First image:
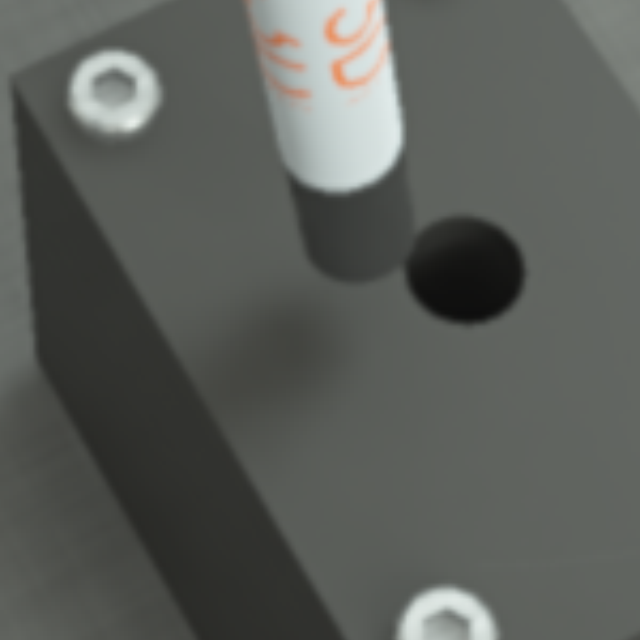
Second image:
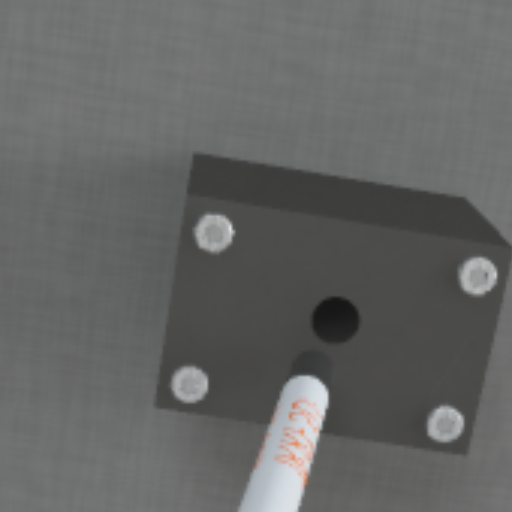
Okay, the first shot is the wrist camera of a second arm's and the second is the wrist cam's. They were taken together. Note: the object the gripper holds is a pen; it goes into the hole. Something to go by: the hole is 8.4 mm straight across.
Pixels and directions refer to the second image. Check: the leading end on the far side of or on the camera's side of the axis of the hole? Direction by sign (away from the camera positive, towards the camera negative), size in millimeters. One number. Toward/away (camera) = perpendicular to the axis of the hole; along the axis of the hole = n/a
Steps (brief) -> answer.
The second image: leading end at (314, 369), hole at (335, 320)
The first image: leading end at (360, 241), hole at (464, 270)
Let g be the gap along the axis, d the offset away from the second image's camera, and s the offset to the right in the second image
s ≈ -5.5 mm
In the second image it looks 6.8 mm out along the axis: 0.26 g + 0.96 d + 0.04 s = 6.8
In the first image it looks 0.1 mm out along the axis: 0.44 g - 0.83 d - 0.33 s = 0.1
Solving: g = 6.5 mm, d = 5.5 mm
Answer: 5.5
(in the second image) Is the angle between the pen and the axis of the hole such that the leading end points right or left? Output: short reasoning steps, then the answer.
Leading end at (314, 369)
50 mm back along its center line: (271, 501)
If it were straight, that would be at (335, 474)
The difference has a component of 69.1 px left
At about 7.35 px/mm, that's 69.1 / 7.35 = 9.4 mm
Its rear end leans asin(9.4 / 50) = 11° that way, so its leading end points right
Answer: right
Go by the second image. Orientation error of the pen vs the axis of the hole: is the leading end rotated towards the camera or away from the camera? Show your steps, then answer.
Leading end at (314, 369)
50 mm back along its center line: (271, 501)
If it were straight, that would be at (335, 474)
The difference has a component of 13.2 px away from the camera
At about 6.89 px/mm, that's 13.2 / 6.89 = 1.9 mm
Its rear end leans asin(1.9 / 50) = 2° that way, so its leading end points towards the camera
Answer: towards
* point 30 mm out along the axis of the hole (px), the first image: (524, 48)
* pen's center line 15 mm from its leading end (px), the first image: (336, 117)
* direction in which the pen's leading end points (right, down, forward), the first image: [0.19, 0.45, 0.87]
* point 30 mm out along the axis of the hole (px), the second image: (349, 370)
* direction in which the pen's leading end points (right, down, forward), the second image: [0.16, -0.39, 0.91]
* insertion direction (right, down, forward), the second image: [-0.02, -0.32, 0.95]
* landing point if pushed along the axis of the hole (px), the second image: (312, 358)
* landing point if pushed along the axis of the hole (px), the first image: (353, 283)
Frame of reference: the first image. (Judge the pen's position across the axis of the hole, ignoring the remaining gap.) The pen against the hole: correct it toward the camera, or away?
away
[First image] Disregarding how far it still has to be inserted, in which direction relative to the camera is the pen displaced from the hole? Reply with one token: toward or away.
toward
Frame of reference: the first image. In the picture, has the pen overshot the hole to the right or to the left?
It has overshot to the left.
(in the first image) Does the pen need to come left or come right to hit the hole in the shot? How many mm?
Right, 7.3 mm
